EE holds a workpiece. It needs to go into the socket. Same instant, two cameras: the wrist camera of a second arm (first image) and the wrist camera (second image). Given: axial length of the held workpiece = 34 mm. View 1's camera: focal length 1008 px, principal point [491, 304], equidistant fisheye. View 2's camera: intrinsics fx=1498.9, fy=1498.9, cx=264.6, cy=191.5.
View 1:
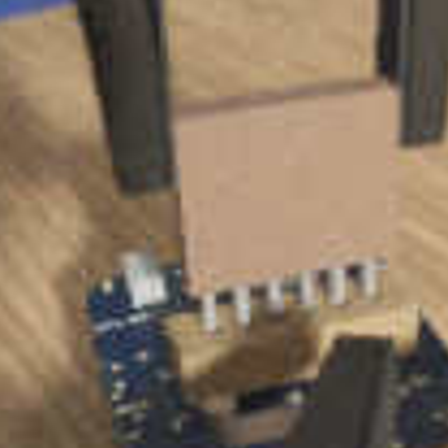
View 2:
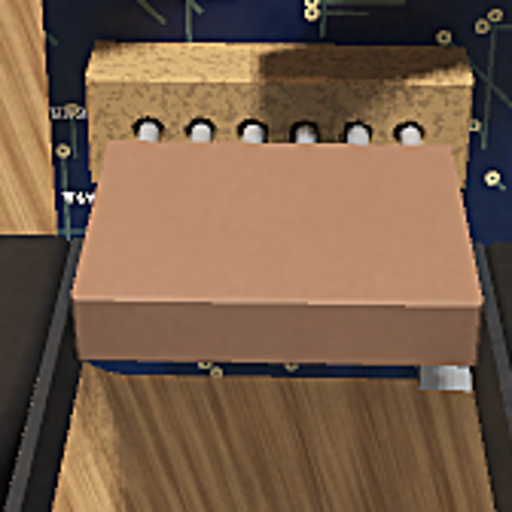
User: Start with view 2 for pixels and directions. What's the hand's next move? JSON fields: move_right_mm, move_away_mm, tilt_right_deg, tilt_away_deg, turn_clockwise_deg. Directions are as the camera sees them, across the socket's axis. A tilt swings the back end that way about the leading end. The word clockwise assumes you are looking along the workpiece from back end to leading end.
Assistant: {"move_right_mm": -0.1, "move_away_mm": 0.1, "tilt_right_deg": 0, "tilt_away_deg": 0, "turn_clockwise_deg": 0}
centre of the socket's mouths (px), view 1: [291, 311]
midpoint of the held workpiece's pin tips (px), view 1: [291, 310]
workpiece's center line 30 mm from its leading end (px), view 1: [284, 126]
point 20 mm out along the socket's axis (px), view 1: [286, 192]
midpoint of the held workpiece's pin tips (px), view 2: [279, 134]
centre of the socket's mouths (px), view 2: [278, 134]
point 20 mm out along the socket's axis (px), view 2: [276, 238]
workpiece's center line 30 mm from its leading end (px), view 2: [276, 302]
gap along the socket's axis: 0.2 mm
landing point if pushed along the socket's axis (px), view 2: [279, 133]
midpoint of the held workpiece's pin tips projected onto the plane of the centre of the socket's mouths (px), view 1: [291, 311]
